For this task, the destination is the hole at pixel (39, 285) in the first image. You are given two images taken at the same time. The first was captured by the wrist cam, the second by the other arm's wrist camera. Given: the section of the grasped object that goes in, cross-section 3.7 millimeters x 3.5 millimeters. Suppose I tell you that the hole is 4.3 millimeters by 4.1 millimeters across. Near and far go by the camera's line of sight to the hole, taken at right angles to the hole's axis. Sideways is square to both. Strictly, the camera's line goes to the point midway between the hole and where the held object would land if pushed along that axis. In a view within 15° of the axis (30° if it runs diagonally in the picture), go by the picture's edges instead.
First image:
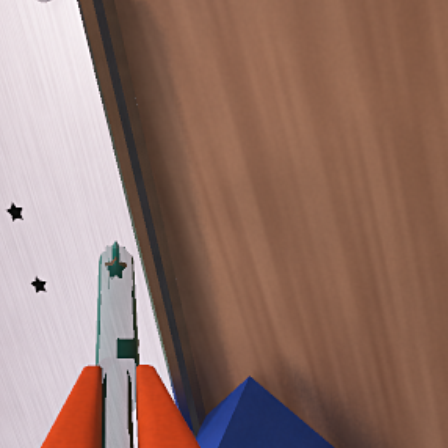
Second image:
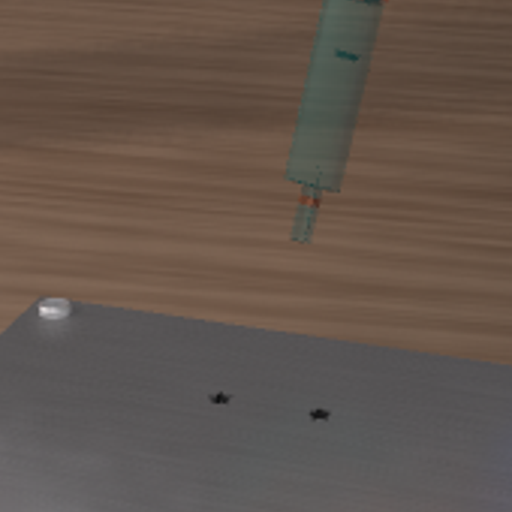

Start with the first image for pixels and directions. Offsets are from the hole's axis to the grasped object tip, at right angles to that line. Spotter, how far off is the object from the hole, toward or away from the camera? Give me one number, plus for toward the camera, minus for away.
+30.5 mm

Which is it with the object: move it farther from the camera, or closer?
Move it farther from the camera, 30.5 mm.

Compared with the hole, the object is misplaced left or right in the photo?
Right

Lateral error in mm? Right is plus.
5.8 mm

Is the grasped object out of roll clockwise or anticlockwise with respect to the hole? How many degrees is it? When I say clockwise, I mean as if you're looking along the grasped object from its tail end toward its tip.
Can't tell exactly from this view: somewhere between 28° clockwise and 0°. I'd look again from closer, or from another side.

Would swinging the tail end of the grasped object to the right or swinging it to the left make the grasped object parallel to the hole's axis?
Left

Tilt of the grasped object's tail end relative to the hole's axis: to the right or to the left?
Right
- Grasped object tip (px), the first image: x=115, y=249
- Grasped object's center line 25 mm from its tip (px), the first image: x=116, y=322
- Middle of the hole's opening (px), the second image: x=319, y=414
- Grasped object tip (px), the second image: x=299, y=241
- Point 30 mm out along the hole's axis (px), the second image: x=322, y=238
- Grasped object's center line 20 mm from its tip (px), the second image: x=325, y=124
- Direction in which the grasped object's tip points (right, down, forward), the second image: [-0.23, 0.95, 0.18]
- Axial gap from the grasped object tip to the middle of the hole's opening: 16.0 mm
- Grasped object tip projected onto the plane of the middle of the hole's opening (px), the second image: x=299, y=325
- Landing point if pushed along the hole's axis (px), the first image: x=145, y=217

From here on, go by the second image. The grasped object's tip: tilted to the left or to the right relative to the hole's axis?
Left
